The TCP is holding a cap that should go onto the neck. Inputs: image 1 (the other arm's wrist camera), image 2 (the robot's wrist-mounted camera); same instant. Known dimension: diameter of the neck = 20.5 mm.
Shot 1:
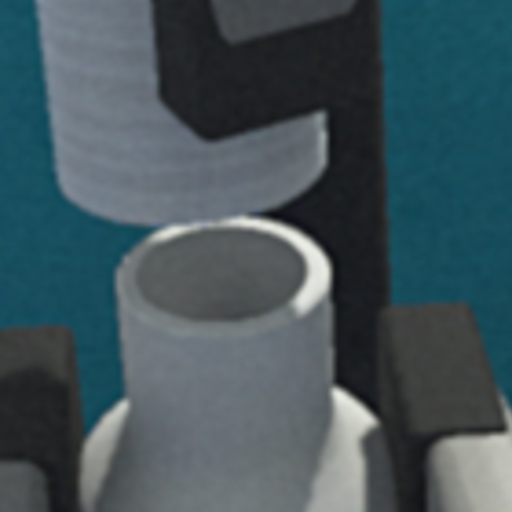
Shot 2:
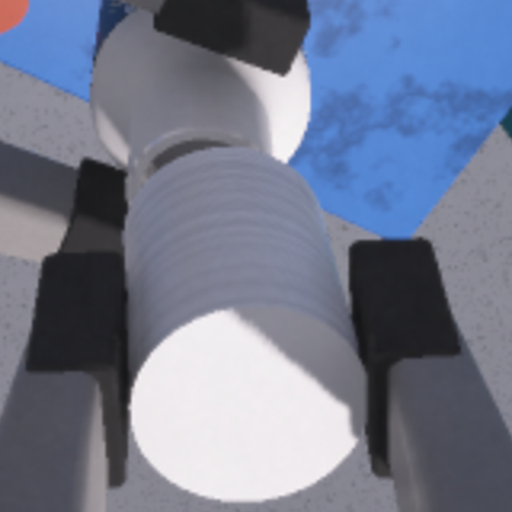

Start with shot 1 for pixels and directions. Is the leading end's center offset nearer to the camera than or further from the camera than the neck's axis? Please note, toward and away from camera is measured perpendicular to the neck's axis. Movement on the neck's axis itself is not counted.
further

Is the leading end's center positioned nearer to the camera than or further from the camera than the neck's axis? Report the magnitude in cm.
0.20 cm further

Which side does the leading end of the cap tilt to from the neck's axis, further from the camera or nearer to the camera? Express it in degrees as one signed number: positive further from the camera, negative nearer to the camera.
-4

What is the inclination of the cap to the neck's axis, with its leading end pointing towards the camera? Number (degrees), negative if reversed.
4

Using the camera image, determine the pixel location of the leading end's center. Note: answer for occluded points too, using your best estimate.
[191, 163]

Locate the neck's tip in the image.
[221, 271]

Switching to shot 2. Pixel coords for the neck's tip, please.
[201, 193]

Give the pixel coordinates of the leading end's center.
[223, 232]

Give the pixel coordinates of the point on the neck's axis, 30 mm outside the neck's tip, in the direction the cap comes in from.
[205, 342]

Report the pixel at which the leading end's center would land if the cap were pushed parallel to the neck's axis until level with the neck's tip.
[221, 185]

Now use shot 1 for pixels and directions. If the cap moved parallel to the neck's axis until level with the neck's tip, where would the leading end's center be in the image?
[198, 261]
